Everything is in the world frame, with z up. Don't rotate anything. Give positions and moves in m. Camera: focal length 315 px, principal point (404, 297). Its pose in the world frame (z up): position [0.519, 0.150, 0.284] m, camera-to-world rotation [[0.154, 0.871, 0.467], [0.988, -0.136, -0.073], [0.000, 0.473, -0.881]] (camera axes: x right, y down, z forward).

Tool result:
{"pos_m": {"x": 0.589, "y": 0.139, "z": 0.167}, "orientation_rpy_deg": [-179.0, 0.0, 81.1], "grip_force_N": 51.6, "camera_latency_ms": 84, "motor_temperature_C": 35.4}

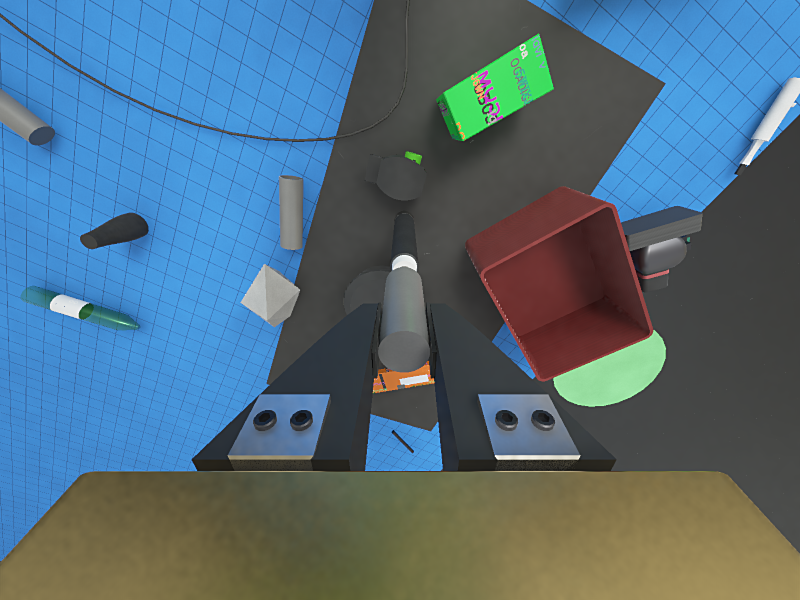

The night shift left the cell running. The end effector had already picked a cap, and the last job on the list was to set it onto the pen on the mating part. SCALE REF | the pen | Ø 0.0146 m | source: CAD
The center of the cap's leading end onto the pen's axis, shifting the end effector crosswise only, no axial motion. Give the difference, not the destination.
{"x": 0.000, "y": 0.000, "z": 0.000}
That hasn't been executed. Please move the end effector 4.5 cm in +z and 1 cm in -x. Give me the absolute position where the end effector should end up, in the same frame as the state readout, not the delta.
{"x": 0.579, "y": 0.139, "z": 0.212}
